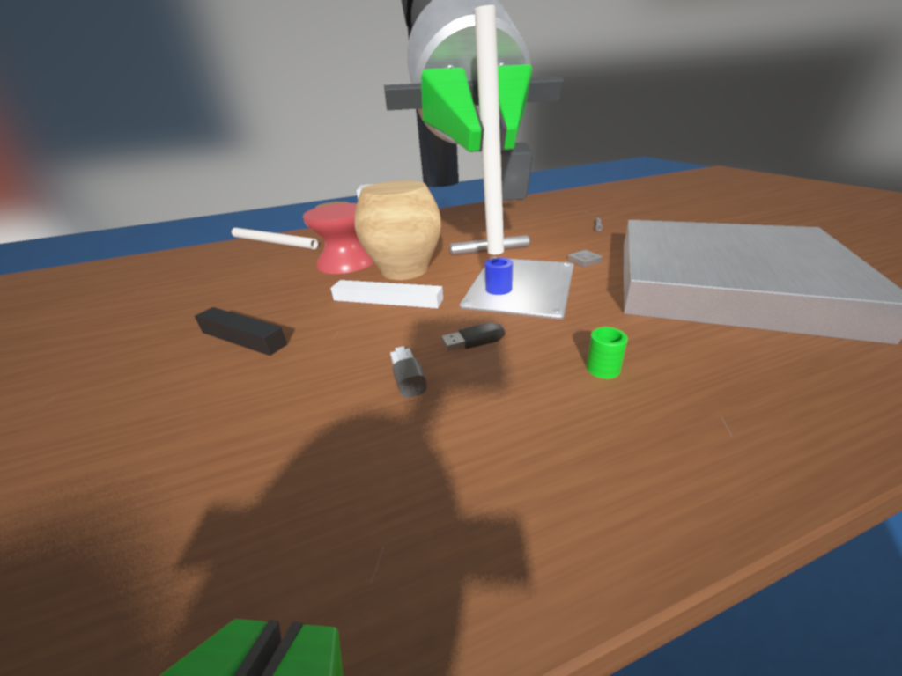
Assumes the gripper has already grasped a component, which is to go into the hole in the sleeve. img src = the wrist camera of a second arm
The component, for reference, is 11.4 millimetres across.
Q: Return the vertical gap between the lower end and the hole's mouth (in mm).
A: 15.0 mm
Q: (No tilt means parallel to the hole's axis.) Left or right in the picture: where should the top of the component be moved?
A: Right
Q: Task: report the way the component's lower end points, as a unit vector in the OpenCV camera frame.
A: [0.10, 0.83, 0.55]
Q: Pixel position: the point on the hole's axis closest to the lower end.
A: (499, 243)
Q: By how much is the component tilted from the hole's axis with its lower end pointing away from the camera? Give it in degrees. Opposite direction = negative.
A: 1
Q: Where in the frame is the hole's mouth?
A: (499, 262)
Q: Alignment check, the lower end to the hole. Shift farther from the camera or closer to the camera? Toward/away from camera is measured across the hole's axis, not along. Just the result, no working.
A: Farther
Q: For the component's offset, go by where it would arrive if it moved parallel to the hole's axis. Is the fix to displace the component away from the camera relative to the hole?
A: Yes
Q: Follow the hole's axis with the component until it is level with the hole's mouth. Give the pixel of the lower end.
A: (495, 270)
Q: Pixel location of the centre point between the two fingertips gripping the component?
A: (493, 140)
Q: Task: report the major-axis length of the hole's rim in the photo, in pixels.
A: 17 px
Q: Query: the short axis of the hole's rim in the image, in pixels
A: 7 px
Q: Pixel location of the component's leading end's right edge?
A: (503, 250)
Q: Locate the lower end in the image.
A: (495, 251)
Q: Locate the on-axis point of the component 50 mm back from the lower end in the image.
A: (492, 177)
